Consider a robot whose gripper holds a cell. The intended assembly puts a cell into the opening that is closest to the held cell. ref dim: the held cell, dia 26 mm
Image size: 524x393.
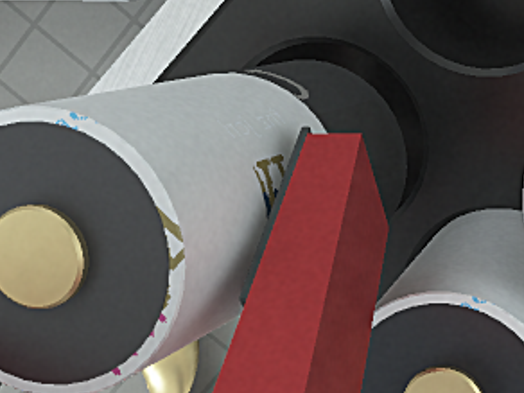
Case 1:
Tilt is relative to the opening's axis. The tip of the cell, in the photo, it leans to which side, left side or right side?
right

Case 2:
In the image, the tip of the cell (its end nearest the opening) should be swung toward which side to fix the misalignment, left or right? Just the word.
left

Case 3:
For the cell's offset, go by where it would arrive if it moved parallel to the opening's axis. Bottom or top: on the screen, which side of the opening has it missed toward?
bottom

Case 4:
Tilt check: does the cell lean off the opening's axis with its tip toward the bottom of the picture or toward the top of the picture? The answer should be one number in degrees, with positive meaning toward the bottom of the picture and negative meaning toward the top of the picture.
6
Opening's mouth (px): x=323, y=141
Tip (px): x=312, y=159
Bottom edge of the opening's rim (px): x=330, y=236
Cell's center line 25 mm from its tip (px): x=204, y=197
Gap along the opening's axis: 4.2 mm
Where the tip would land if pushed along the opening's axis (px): x=324, y=151
